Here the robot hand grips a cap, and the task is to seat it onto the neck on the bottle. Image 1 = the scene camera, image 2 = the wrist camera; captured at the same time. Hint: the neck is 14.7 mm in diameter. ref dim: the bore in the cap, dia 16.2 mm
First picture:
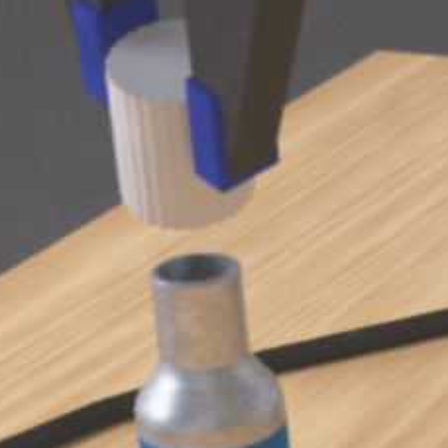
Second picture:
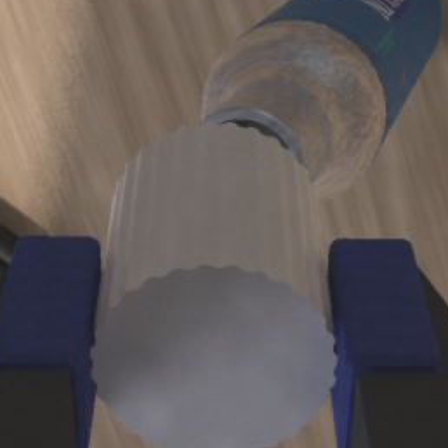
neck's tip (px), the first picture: (195, 268)
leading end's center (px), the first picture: (188, 187)
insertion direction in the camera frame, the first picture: [0.11, 0.93, 0.36]
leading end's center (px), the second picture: (215, 213)
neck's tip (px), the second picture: (243, 170)
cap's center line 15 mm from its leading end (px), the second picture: (214, 299)
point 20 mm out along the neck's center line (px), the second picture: (190, 232)
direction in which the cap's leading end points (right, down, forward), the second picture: [-0.01, -0.56, 0.83]
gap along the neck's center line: 1.39 cm
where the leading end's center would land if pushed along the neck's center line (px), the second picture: (250, 172)
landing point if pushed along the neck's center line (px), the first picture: (197, 269)

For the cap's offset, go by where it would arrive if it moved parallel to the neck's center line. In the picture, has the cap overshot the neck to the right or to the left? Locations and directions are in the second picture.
It has overshot to the right.

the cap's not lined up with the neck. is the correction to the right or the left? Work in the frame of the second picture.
to the left

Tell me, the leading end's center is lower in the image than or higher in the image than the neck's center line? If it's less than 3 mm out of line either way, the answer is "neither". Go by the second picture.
neither

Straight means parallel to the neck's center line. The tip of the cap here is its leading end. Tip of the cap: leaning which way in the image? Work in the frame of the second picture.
Left

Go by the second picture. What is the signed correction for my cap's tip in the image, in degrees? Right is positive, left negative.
16°

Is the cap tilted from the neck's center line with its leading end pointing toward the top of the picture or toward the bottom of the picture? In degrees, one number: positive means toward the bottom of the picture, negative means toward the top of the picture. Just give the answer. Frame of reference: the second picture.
-12

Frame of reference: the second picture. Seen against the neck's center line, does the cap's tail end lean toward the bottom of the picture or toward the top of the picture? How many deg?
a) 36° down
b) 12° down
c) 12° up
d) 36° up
b

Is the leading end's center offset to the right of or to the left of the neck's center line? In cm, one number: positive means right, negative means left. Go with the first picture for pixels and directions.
0.03

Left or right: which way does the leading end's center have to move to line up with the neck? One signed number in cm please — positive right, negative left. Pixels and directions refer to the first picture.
-0.03
